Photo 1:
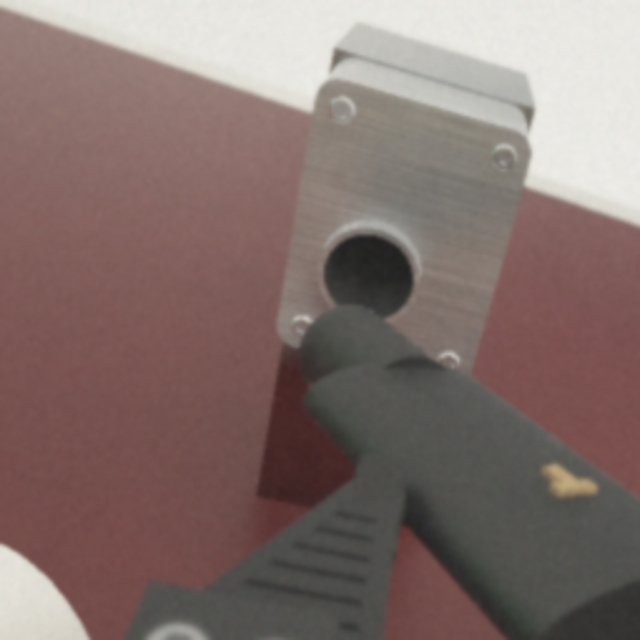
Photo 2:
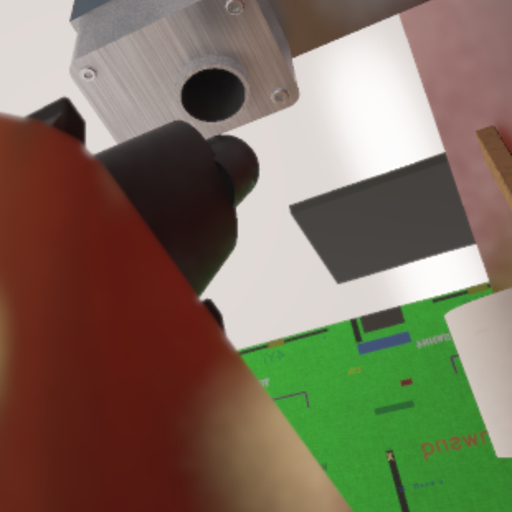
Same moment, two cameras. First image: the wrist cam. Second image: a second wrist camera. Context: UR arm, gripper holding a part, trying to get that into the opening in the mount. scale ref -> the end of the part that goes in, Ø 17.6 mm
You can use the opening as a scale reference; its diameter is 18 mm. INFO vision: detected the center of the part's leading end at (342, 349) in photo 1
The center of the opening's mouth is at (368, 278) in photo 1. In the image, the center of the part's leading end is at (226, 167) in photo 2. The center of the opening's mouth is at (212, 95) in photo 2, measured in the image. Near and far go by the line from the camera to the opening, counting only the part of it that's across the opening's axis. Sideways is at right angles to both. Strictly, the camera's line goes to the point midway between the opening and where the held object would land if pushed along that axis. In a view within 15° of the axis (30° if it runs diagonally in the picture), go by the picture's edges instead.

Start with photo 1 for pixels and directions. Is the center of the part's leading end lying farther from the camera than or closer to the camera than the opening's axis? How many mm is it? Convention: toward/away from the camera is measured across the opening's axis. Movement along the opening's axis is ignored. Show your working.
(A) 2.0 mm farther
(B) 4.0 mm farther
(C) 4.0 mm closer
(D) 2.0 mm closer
Photo 1: tip at (342, 349), opening at (368, 278)
Photo 2: tip at (226, 167), opening at (212, 95)
Let g be the gap along the axis, d the offset away from photo 1's camera, and s the offset to the right in photo 1
s ≈ -1.0 mm
In photo 1 it looks 13.4 mm out along the axis: 0.35 g + 0.94 d + 0.01 s = 13.4
In photo 2 it looks 18.4 mm out along the axis: 0.55 g - 0.25 d - 0.79 s = 18.4
Solving: g = 32.9 mm, d = 2.0 mm
So: A

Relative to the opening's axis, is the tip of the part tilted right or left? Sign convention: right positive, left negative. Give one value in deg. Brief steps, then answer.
Tip at (342, 349)
50 mm back along its center line: (490, 480)
If it were straight, that would be at (297, 501)
The difference has a component of 180.9 px right
At about 7.24 px/mm, that's 180.9 / 7.24 = 25.0 mm
Its back end leans asin(25.0 / 50) = 30° that way, so its tip points left
So: -30
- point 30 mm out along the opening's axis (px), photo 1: (352, 335)
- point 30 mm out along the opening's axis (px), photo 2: (216, 160)
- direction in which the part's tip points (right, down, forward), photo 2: [0.42, -0.24, 0.88]
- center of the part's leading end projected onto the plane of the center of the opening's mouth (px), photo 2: (220, 96)
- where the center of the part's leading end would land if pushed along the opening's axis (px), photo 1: (361, 285)
